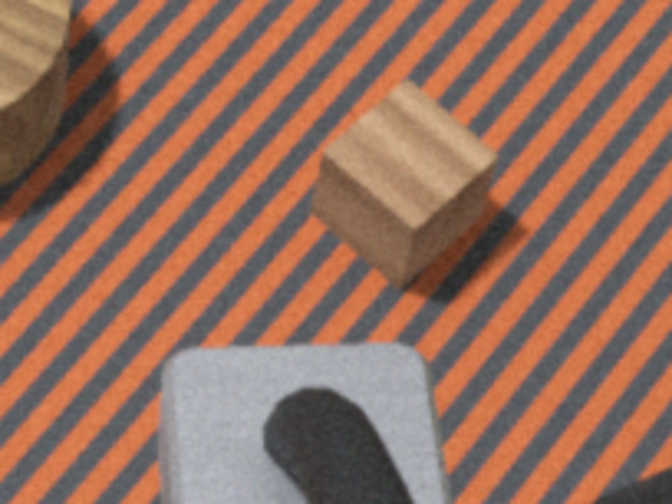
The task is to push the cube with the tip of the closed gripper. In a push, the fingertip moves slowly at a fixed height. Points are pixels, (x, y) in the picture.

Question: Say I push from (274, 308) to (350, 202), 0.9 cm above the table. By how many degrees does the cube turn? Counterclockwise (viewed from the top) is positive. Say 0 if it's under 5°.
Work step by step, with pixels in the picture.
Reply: In the picture, it goes mostly up.
The center of mass is at (402, 184). Projected to the push's height, it's at (400, 194).
The push's line passes left of the center of mass.
Pushing up, left of the center of mass, turns it clockwise.
Answer: -21
